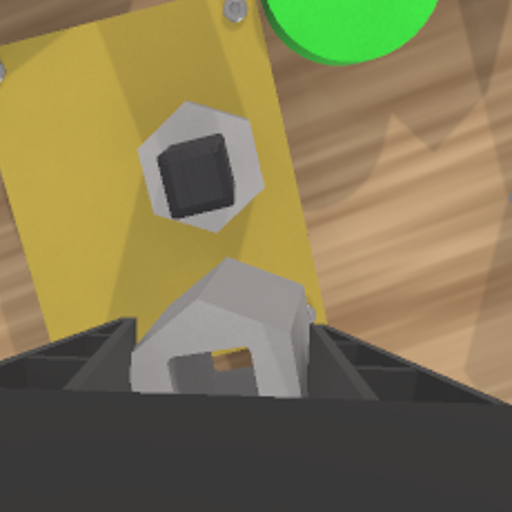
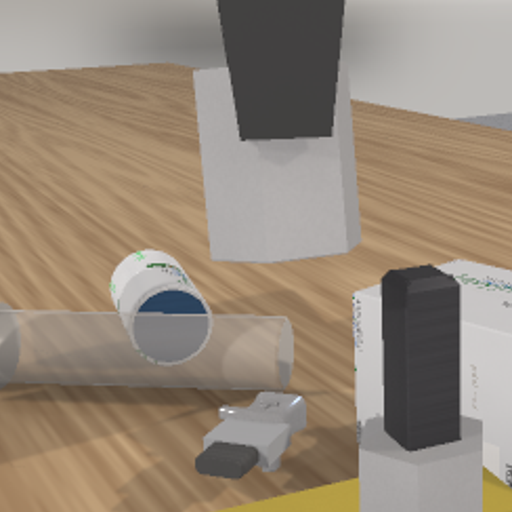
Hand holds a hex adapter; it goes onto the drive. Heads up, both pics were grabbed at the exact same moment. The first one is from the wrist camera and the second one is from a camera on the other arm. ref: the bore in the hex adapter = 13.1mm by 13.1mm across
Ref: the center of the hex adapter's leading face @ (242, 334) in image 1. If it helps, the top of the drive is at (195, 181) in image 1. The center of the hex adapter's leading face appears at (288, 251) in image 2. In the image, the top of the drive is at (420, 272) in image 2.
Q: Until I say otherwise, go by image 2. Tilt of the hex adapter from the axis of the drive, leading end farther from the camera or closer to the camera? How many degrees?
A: 7 deg closer
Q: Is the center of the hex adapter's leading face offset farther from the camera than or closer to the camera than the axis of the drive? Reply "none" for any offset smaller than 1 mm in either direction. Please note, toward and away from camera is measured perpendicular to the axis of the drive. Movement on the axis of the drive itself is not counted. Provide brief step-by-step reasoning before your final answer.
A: Leading end at (288, 251), drive at (420, 272)
Gap along the axis ≈ 8.7 mm
Pushed straight on, it lands at (290, 295)
Its miss has a component of 18.8 px closer to the camera
Scale that way ≈ 1.44 px/mm
Offset = 18.8 / 1.44 = 13.1 mm
Answer: Closer
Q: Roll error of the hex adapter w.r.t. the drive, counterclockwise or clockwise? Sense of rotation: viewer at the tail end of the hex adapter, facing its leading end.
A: Clockwise
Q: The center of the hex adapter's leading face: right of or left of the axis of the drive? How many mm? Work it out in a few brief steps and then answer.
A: Leading end at (288, 251), drive at (420, 272)
Gap along the axis ≈ 8.7 mm
Pushed straight on, it lands at (290, 295)
Its miss has a component of 130.0 px left
Scale that way ≈ 5.03 px/mm
Offset = 130.0 / 5.03 = 25.8 mm
Answer: 25.8 mm left
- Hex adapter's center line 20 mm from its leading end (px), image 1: (228, 364)
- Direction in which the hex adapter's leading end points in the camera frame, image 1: [0.14, -0.28, 0.95]
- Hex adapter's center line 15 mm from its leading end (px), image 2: (281, 172)
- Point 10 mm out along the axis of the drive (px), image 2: (419, 224)
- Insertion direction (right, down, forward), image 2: [0.01, 0.97, 0.25]
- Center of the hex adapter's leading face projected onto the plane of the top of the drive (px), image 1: (241, 323)
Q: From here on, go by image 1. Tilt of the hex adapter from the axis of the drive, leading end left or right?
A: Right
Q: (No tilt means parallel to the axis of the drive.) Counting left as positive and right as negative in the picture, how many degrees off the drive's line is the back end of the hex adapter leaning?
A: 7°
